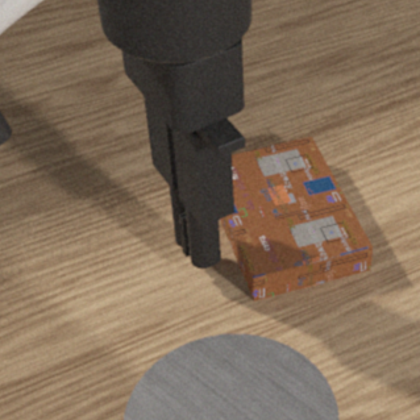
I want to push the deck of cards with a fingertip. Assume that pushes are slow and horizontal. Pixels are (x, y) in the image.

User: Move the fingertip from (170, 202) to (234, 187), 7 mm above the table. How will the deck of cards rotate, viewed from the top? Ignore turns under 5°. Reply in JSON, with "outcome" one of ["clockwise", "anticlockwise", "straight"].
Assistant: {"outcome": "clockwise"}
